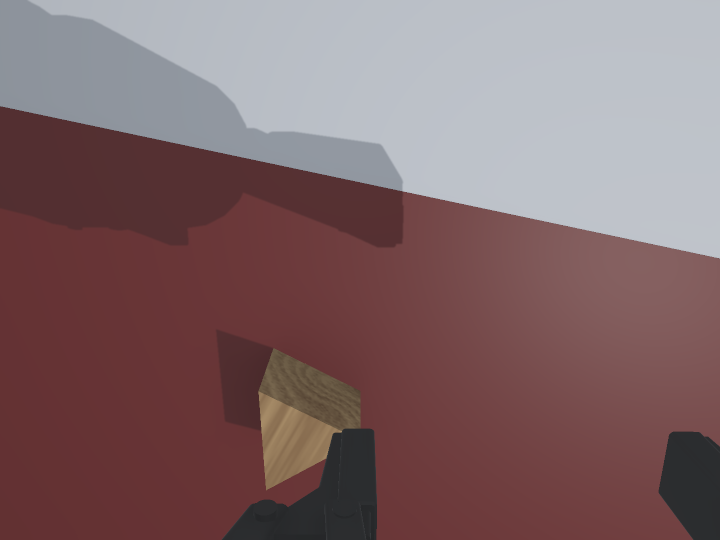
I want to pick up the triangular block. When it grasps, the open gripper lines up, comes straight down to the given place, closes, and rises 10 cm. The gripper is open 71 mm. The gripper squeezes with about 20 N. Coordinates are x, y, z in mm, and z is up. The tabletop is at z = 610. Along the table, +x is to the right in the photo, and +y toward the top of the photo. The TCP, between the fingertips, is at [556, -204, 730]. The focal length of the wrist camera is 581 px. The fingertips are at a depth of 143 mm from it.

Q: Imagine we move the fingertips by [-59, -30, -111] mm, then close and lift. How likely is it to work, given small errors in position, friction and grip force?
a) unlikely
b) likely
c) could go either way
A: c

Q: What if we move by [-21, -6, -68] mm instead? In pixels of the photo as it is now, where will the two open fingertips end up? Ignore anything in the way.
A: [312, 361] and [509, 363]

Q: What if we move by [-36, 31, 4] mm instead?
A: [216, 349] and [533, 352]
